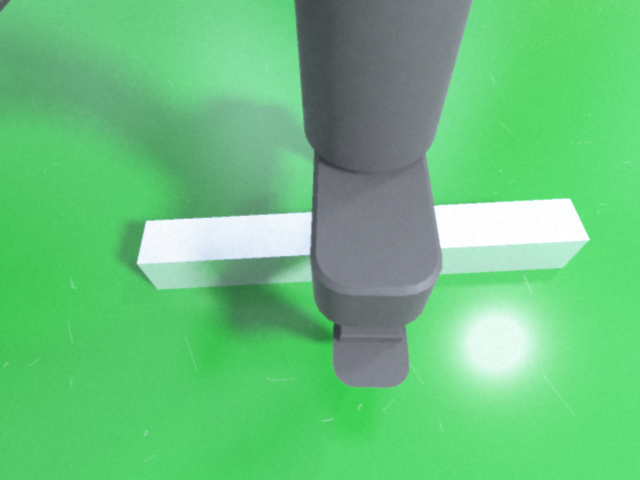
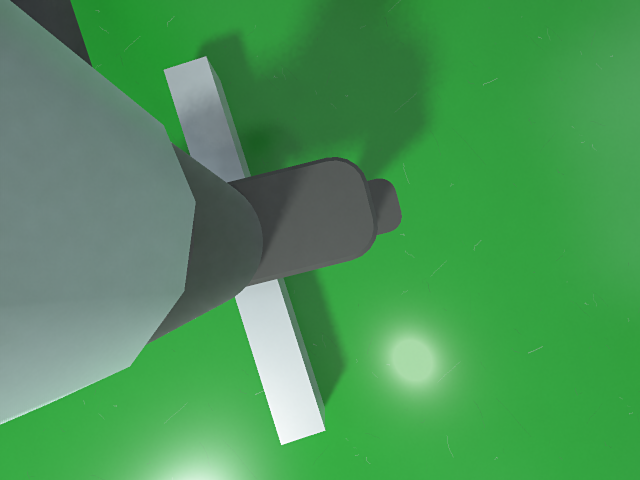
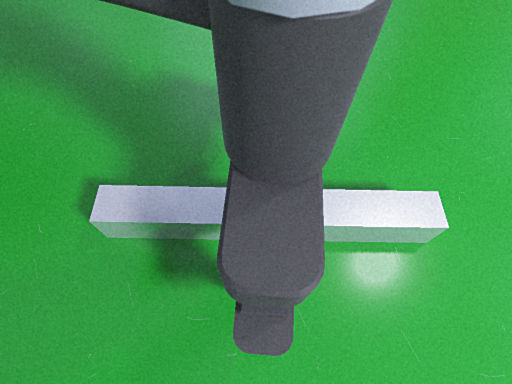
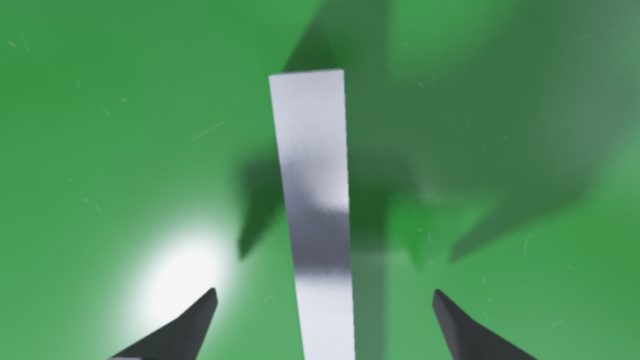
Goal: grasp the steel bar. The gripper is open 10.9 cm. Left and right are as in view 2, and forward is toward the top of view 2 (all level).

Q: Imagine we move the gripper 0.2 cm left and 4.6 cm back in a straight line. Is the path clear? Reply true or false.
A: true
